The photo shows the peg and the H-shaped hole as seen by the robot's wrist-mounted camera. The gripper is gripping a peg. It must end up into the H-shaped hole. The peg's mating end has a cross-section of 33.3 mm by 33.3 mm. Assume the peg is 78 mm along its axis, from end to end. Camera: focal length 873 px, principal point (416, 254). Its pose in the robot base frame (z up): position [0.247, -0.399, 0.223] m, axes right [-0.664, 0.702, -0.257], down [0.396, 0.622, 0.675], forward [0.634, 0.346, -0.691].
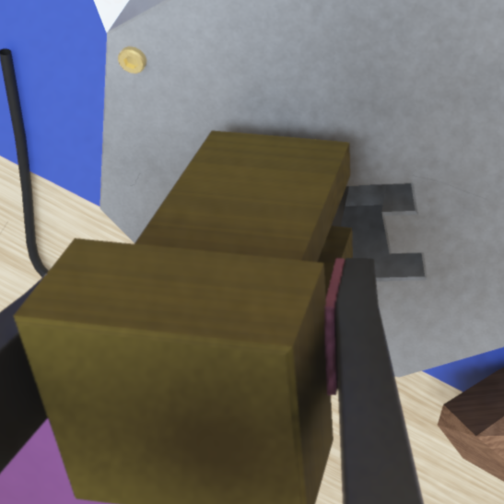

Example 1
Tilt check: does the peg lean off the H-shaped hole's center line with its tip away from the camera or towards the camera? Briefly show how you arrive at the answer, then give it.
If it were straight, the peg would be seen about 41° from end-on
It's seen about 36° from end-on
Its back end leans 41 - 36 = 5° towards the camera, so its tip points away from the camera
Answer: Away

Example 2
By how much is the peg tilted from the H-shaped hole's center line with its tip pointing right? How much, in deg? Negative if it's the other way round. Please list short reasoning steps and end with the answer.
Tip at (285, 195)
50 mm back along its center line: (220, 328)
If it were straight, that would be at (238, 349)
The difference has a component of 21.3 px left
At about 4.99 px/mm, that's 21.3 / 4.99 = 4.3 mm
Its back end leans asin(4.3 / 50) = 5° that way, so its tip points right
Answer: 5

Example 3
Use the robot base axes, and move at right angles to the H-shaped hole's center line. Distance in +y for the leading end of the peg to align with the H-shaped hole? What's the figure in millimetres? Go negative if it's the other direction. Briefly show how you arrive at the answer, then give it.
Move right ≈ 20.5 mm, along [-0.48, 0.86, -0.17]
Move away from the camera ≈ 17.3 mm, along [0.87, 0.49, 0.06]
y: 20.5 × 0.86 + 17.3 × 0.49 = 26.1 mm
Answer: 26.1

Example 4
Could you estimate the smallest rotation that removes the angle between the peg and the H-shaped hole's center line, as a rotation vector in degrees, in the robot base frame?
[-7, 2, -1]

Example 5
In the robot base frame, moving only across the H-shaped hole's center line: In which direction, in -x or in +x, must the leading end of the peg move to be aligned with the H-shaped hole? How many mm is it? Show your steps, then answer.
Move right ≈ 20.5 mm, along [-0.48, 0.86, -0.17]
Move away from the camera ≈ 17.3 mm, along [0.87, 0.49, 0.06]
x: 20.5 × -0.48 + 17.3 × 0.87 = 5.2 mm
Answer: 5.2 mm +x

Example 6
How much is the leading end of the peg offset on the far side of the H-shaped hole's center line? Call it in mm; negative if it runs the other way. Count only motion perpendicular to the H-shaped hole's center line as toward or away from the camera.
-17.3

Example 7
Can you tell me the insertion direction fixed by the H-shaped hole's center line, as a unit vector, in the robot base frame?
[0.14, -0.12, -0.98]

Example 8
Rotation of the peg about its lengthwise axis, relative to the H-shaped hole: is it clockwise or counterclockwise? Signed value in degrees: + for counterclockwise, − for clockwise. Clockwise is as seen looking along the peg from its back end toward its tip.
-7

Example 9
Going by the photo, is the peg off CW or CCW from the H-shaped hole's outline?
It's off 7° CW.

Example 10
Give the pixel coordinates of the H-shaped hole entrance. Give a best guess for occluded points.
(357, 236)

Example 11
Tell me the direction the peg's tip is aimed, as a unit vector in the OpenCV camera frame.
[0.14, -0.59, 0.80]

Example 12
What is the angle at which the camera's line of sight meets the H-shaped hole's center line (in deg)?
43

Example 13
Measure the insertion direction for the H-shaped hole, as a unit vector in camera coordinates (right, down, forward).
[0.08, -0.68, 0.73]

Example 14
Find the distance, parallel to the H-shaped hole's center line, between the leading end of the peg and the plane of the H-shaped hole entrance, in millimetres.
10.8 mm

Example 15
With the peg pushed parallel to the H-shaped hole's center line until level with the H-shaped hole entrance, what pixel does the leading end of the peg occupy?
(293, 169)
